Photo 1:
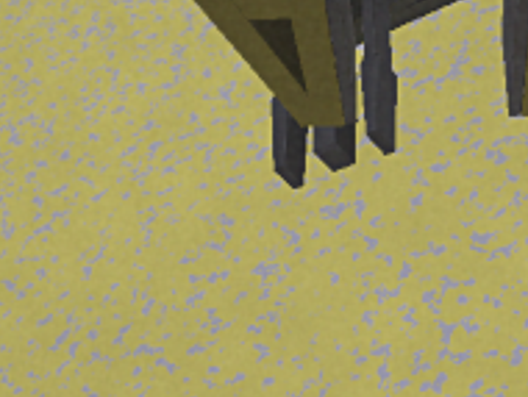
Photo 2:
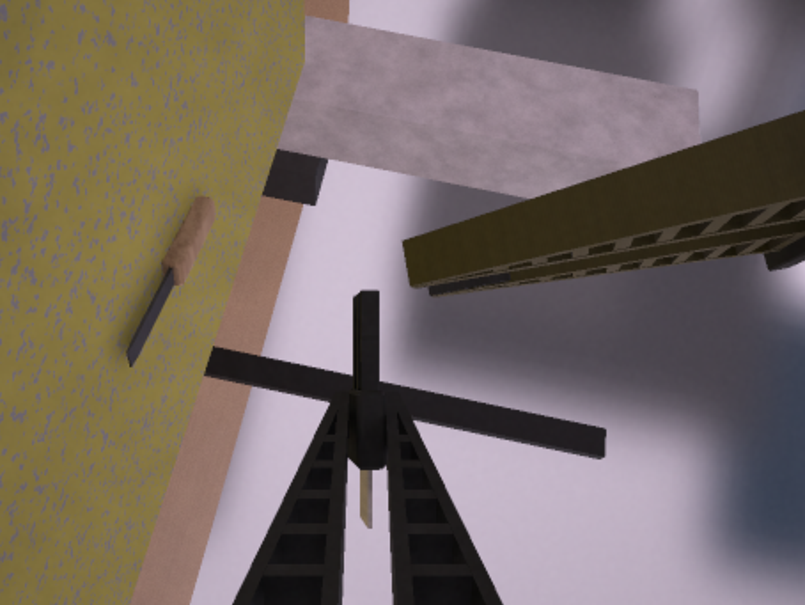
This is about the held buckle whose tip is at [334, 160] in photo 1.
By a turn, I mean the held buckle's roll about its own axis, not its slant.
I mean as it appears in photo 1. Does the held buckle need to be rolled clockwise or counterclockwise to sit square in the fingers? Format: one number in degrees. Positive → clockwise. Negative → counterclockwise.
+9
